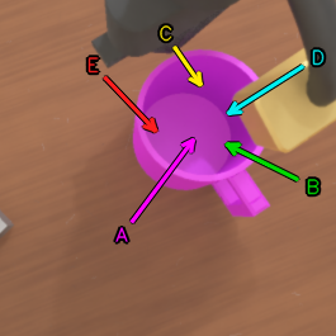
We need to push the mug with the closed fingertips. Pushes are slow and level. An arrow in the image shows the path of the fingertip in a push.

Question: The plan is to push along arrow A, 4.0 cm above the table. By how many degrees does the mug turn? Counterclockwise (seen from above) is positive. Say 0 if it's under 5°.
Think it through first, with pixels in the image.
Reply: The push goes from (132, 221) to (193, 140).
In the image, it goes mostly up.
The center of mass is at (195, 137).
The push's line passes through the center of mass.
Pushing up, through the center of mass, slides it with almost no turn.
Answer: 0
